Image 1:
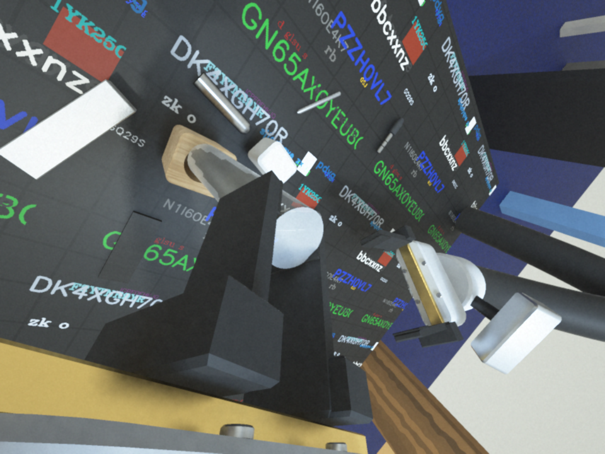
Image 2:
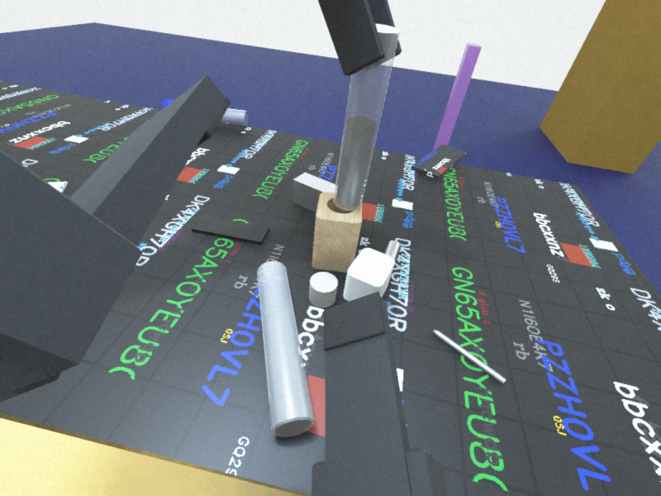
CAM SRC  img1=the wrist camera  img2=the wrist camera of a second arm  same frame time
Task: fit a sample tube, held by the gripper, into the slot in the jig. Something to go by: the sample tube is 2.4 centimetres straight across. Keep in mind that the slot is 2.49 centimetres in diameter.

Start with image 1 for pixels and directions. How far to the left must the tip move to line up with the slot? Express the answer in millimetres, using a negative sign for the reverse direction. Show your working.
Tip at (205, 160), slot at (202, 166)
Gap along the axis ≈ 2.6 mm
Pushed straight in, it lands at (204, 160)
Its miss has a component of 3.2 px to the right
Scale that way ≈ 1.45 px/mm
Offset = 3.2 / 1.45 = 2.2 mm
Final answer: 2.2

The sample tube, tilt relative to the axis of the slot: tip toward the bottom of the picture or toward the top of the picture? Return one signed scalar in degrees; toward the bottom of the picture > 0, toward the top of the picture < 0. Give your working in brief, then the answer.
Tip at (205, 160)
50 mm back along its center line: (227, 180)
If it were straight, that would be at (222, 179)
The difference has a component of 1.7 px toward the bottom of the picture
At about 1.74 px/mm, that's 1.7 / 1.74 = 1.0 mm
Its back end leans asin(1.0 / 50) = 1° that way, so its tip points toward the top of the picture
Final answer: -1

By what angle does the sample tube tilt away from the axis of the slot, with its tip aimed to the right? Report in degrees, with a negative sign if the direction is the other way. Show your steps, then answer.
Tip at (205, 160)
50 mm back along its center line: (227, 180)
If it were straight, that would be at (222, 179)
The difference has a component of 5.7 px to the right
At about 1.8 px/mm, that's 5.7 / 1.8 = 3.2 mm
Its back end leans asin(3.2 / 50) = 4° that way, so its tip points to the left
Final answer: -4

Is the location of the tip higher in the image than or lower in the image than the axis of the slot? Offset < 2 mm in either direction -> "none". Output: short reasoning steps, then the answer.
Tip at (205, 160), slot at (202, 166)
Gap along the axis ≈ 2.6 mm
Pushed straight in, it lands at (204, 160)
Its miss has a component of 5.9 px toward the top of the picture
Scale that way ≈ 1.4 px/mm
Offset = 5.9 / 1.4 = 4.2 mm
Final answer: higher
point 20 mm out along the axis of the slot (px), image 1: (208, 173)
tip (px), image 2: (347, 202)
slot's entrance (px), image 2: (341, 205)
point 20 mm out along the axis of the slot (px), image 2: (344, 184)
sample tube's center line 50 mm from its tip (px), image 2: (357, 147)
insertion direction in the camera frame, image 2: [-0.09, 0.75, 0.65]
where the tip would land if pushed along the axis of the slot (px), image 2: (347, 205)
